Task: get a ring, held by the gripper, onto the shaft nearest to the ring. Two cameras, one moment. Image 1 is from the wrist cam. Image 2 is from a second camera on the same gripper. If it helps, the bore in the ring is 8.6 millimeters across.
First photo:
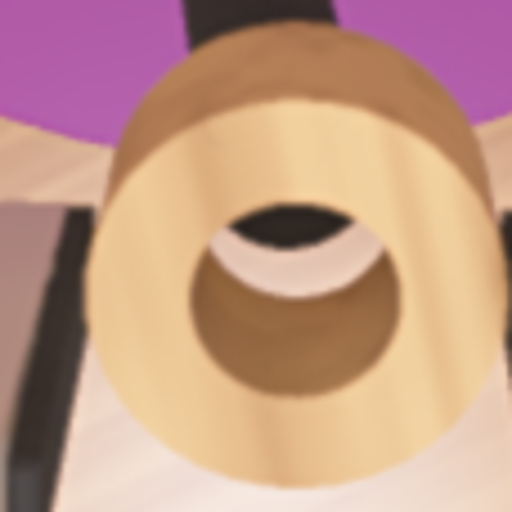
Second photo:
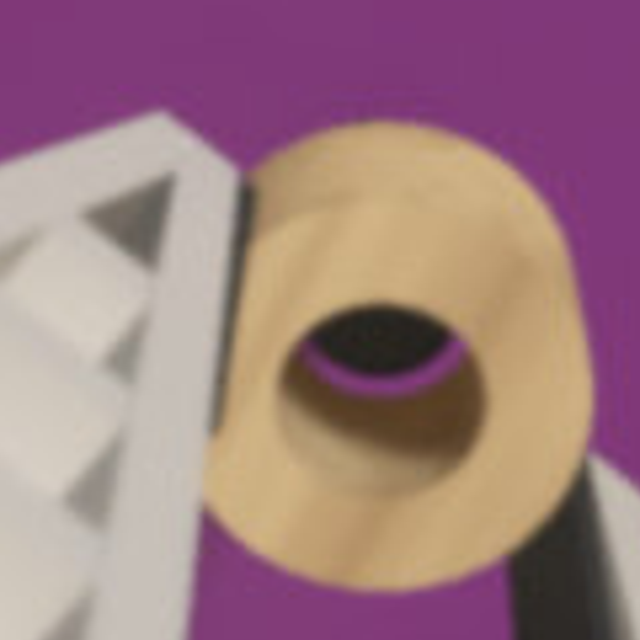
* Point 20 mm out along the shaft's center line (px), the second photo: (389, 386)
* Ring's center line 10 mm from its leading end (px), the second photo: (380, 391)
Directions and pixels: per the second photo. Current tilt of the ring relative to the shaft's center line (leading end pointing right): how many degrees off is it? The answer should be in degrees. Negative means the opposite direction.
1
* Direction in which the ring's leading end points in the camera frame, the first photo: [0.08, -0.39, 0.92]
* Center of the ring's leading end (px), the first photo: (297, 205)
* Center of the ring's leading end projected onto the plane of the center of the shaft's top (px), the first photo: (293, 187)
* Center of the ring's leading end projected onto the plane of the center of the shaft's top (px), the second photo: (381, 299)
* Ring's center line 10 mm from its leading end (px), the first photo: (295, 290)
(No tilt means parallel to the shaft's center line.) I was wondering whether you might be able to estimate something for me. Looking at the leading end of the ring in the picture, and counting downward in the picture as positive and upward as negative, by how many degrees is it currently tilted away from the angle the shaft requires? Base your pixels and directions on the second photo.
-11°
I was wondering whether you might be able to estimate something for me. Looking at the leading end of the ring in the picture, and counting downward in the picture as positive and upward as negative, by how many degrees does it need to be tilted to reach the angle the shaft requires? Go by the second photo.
+11°
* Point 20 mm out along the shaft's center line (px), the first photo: (343, 438)
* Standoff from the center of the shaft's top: 1.7 mm
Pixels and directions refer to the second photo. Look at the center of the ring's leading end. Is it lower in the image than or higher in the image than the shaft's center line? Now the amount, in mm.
0.0 mm
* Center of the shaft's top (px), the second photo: (381, 299)
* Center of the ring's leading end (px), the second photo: (381, 306)
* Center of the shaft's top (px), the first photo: (293, 187)
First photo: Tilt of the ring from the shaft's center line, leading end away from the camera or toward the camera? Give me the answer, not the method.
Away
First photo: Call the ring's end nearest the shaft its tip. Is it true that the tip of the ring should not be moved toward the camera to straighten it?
No
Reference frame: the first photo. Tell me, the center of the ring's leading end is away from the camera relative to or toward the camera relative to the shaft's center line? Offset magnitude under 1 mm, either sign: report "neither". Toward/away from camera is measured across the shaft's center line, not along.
neither
